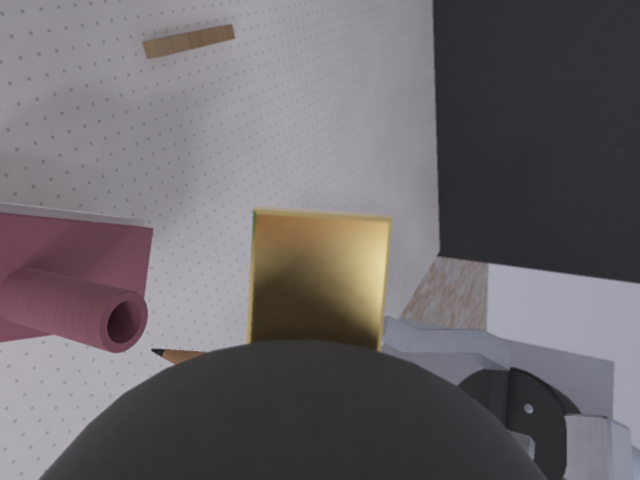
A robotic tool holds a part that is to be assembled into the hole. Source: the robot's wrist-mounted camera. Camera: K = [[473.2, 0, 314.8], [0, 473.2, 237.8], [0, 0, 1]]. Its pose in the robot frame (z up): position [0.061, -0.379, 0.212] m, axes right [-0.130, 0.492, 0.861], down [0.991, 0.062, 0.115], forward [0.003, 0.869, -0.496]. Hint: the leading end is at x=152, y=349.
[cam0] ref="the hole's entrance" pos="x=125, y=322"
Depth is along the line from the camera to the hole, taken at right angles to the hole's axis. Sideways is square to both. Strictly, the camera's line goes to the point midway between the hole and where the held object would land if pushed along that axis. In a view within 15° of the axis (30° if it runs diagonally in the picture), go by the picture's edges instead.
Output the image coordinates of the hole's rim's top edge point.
x=133, y=301

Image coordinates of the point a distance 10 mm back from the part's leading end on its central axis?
x=179, y=357

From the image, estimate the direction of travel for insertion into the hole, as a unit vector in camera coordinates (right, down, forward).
[-0.89, -0.12, 0.43]

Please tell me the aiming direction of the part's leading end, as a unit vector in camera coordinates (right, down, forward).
[-0.89, -0.12, 0.43]

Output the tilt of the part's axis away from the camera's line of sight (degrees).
49

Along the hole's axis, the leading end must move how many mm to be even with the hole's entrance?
10 mm

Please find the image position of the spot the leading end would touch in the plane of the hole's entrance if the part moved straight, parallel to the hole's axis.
x=127, y=342

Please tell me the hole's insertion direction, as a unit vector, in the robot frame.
[0.00, -0.07, -1.00]

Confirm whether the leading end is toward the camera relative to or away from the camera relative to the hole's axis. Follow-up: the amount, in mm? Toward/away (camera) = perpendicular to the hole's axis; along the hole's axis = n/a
4 mm away

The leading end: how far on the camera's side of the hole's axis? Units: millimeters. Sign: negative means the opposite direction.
-4

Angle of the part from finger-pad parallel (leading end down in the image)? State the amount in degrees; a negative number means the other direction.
0

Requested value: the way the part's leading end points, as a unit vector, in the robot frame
[0.00, -0.07, -1.00]

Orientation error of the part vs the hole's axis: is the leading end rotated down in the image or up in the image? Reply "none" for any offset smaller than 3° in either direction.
none

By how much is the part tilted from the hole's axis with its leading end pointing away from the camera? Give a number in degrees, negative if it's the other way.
0

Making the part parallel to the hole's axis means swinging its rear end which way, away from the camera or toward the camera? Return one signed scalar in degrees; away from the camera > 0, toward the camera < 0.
0

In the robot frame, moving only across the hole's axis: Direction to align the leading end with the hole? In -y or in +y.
-y
